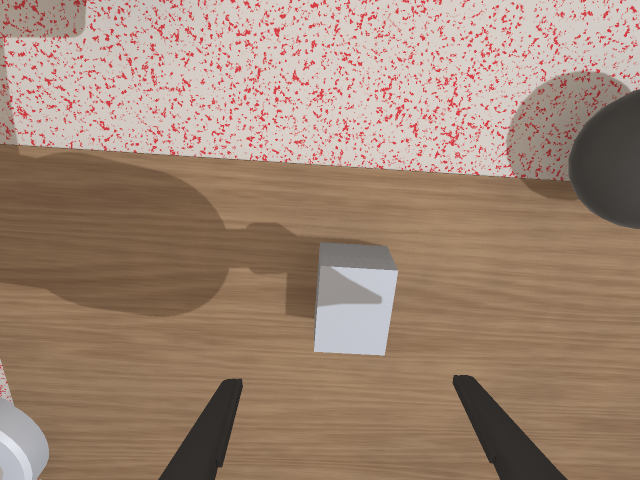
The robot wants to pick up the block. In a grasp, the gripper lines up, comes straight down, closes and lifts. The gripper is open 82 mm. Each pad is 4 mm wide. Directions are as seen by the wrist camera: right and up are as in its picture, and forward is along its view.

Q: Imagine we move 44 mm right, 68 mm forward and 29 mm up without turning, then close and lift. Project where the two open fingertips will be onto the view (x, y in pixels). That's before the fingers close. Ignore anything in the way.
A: [343, 287] and [487, 284]

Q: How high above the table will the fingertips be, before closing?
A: 8 mm

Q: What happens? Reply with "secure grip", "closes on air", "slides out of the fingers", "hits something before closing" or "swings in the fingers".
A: hits something before closing

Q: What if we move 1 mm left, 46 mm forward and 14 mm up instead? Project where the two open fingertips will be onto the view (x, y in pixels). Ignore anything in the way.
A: [258, 320] and [418, 317]

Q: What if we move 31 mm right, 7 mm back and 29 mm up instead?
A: [322, 310] and [543, 306]
